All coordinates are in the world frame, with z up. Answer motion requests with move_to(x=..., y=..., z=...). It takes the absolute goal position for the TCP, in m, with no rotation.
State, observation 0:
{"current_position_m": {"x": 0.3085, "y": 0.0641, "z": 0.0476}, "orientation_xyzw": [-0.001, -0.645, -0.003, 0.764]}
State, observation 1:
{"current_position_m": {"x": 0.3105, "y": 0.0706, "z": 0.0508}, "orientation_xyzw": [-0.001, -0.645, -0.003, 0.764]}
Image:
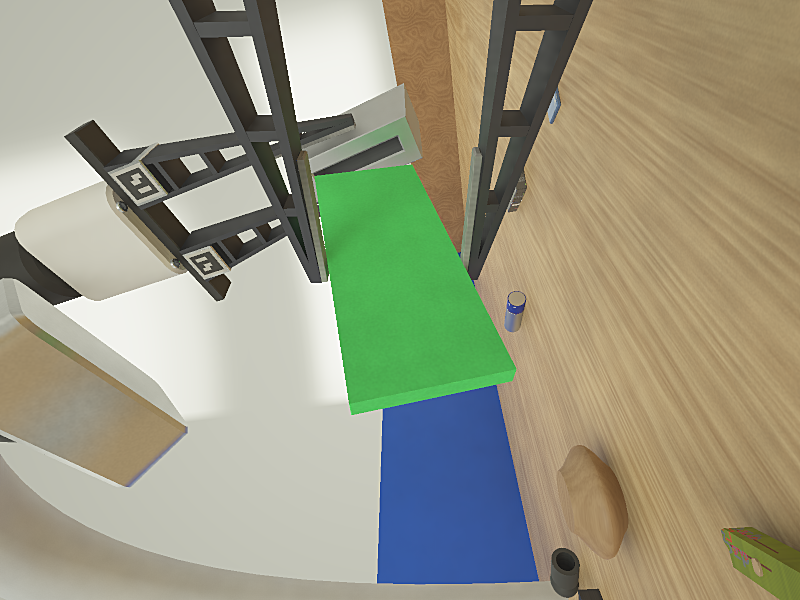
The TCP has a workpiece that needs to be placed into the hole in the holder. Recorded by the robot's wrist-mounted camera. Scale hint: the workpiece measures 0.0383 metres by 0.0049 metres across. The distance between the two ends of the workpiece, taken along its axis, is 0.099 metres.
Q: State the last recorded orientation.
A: [-0.001, -0.645, -0.003, 0.764]
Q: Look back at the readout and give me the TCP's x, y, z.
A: {"x": 0.3105, "y": 0.0706, "z": 0.0508}
